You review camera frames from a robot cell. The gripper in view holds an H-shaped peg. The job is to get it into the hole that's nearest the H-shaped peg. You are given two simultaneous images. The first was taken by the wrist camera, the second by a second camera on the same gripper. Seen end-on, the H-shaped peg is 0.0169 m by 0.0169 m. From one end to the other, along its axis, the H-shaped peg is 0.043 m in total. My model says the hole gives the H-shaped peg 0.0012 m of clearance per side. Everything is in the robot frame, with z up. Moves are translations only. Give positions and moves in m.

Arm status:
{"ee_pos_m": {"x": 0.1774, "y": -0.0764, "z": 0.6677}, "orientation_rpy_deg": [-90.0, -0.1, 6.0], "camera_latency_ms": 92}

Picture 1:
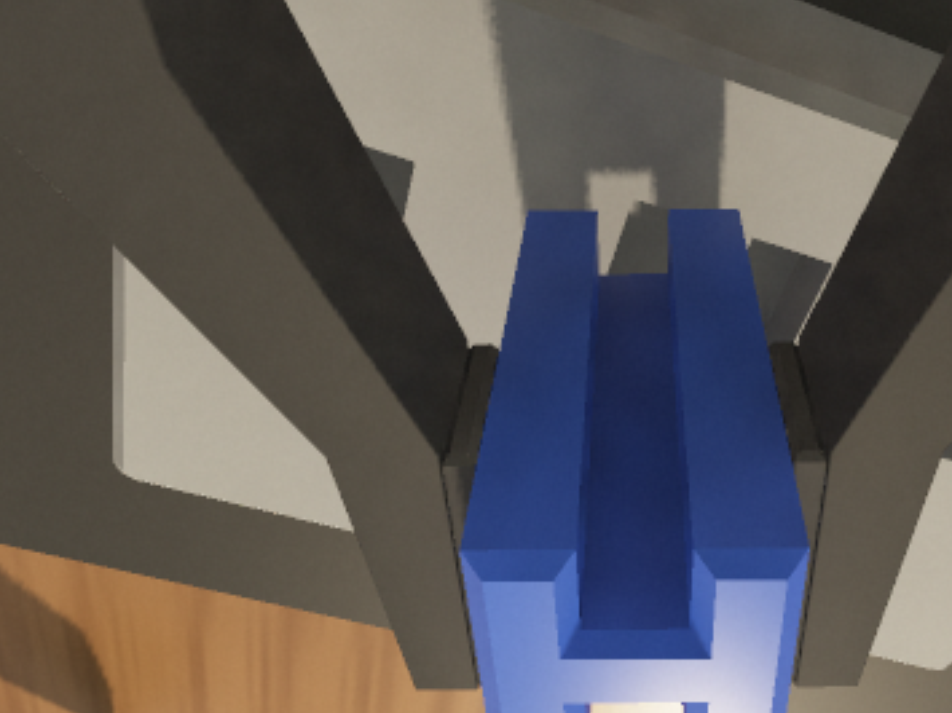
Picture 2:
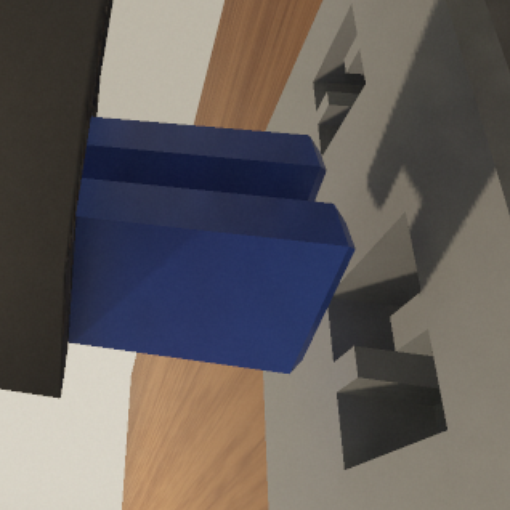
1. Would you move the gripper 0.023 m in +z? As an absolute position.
{"x": 0.1774, "y": -0.0764, "z": 0.6907}
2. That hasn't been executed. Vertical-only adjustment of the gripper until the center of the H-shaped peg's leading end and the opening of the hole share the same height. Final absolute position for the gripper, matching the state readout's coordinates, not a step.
{"x": 0.1774, "y": -0.0764, "z": 0.6614}
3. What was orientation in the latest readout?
[-90.0, -0.1, 6.0]
